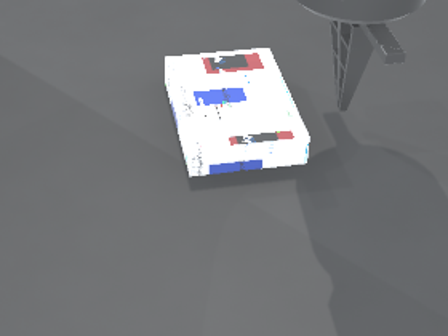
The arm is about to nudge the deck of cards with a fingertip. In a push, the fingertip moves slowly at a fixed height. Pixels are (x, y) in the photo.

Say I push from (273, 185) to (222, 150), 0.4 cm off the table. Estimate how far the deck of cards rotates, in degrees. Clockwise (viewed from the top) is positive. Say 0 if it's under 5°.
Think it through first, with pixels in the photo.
In the photo, it goes mostly left.
The center of mass is at (232, 107). Projected to the push's height, it's at (231, 114).
The push's line passes below the center of mass.
Pushing left, below the center of mass, turns it clockwise.
Answer: 13
